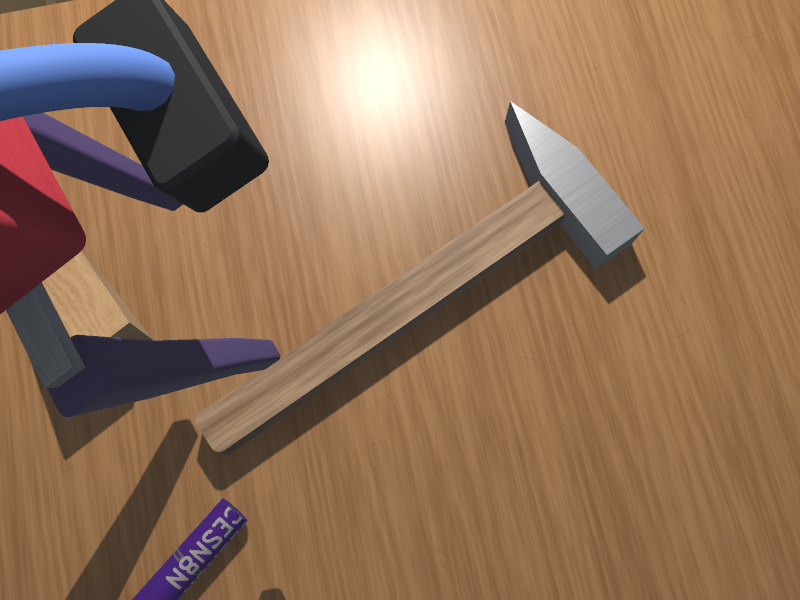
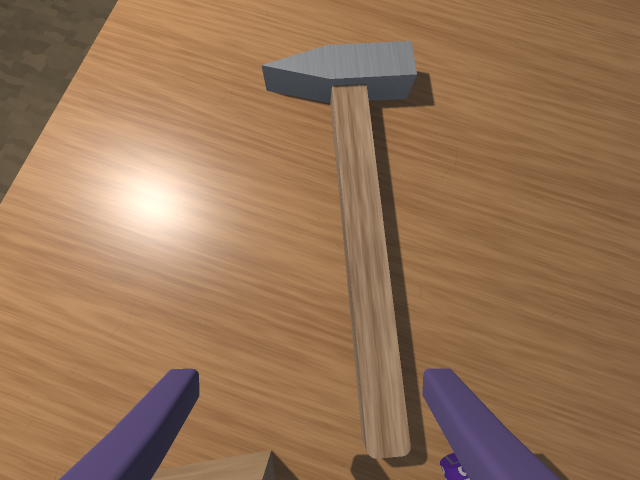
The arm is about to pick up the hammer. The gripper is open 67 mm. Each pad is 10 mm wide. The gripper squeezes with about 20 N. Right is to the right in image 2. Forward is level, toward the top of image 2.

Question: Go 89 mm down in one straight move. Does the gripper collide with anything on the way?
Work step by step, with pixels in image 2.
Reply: Path of the gripper's tip: [311, 384] to [312, 355]
Height above the table: 95 mm to 5 mm
After 76 mm, a finger hits the hammer at [391, 367].
Answer: Yes
